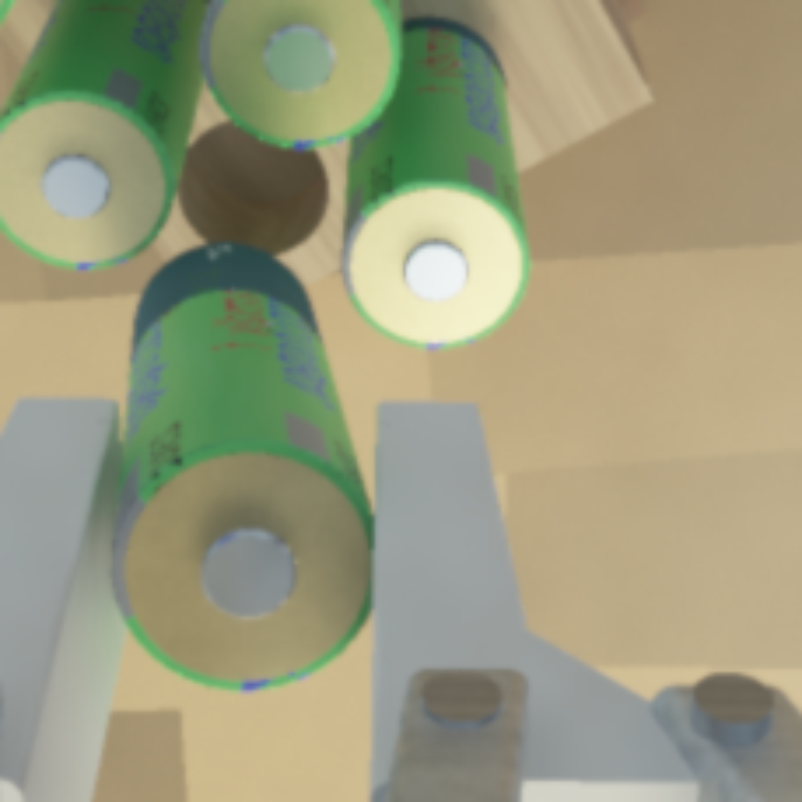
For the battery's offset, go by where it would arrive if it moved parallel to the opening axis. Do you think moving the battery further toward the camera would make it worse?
Yes

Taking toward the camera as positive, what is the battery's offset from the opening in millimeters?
4 mm

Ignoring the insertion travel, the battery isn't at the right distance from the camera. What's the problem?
It's too close to the camera.

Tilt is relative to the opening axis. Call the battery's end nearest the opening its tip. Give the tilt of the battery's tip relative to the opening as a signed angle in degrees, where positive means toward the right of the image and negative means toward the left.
-4°

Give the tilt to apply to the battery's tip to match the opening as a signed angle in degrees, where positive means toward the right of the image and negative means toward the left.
+4°

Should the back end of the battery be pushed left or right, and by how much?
Left, 4°

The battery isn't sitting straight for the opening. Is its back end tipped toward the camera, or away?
Toward

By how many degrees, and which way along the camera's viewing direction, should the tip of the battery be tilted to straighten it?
14° toward the camera

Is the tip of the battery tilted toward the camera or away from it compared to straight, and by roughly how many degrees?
Away from the camera, 14°
